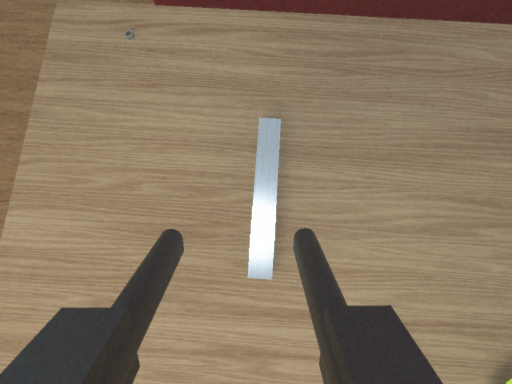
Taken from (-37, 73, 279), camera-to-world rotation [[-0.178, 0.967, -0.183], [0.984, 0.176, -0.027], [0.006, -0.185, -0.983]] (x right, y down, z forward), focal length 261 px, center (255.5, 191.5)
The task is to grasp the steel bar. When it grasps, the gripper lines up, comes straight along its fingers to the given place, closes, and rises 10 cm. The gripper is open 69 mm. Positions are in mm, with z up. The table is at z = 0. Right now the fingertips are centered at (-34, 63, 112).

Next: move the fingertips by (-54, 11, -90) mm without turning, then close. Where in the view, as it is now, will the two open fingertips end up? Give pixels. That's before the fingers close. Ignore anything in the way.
(230, 191) and (299, 190)

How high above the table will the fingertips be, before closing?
22 mm

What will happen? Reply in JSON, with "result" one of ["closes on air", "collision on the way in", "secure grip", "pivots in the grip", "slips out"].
{"result": "secure grip"}

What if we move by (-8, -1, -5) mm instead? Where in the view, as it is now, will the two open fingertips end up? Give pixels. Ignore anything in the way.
(186, 231) and (292, 230)

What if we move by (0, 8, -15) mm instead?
(201, 245) and (302, 244)

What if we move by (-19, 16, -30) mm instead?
(220, 220) and (311, 220)
